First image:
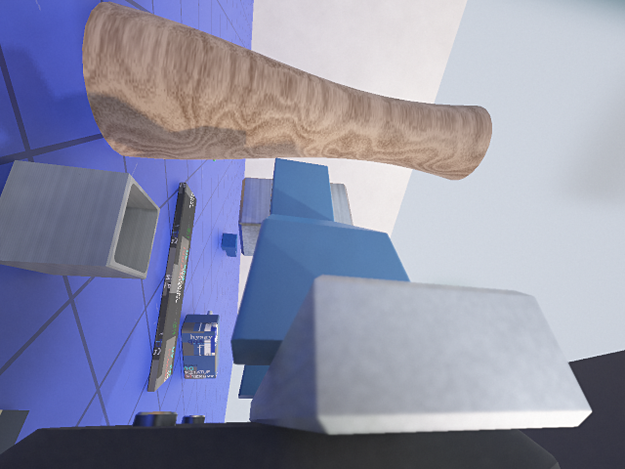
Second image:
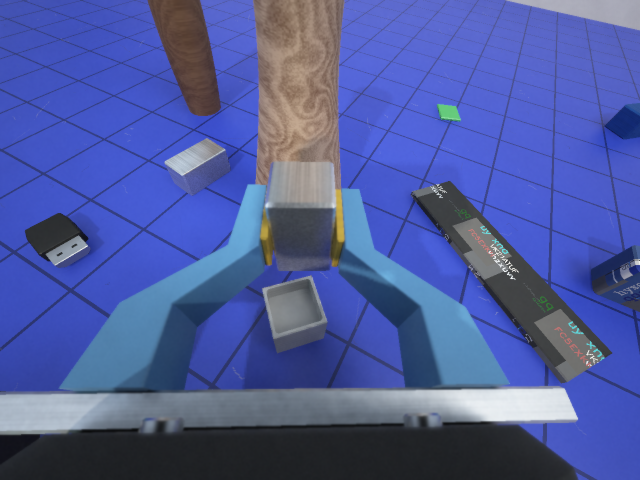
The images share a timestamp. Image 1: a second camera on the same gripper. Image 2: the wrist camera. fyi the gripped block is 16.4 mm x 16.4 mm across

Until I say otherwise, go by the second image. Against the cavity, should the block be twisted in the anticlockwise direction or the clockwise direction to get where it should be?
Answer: anticlockwise
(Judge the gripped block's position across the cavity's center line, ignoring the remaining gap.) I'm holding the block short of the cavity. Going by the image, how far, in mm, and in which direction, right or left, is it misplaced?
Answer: 3.7 mm, right
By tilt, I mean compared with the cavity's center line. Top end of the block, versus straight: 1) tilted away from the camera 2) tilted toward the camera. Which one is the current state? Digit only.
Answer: 1
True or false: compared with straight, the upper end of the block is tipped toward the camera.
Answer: False
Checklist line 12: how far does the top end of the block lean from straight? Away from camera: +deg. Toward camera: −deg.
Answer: 2°
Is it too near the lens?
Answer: No
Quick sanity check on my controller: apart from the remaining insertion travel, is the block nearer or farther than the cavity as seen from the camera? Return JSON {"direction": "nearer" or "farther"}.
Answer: {"direction": "farther"}
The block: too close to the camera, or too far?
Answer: Too far
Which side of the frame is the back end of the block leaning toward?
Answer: Left
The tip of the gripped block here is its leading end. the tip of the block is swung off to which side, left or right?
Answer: right
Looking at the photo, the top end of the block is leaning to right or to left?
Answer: left
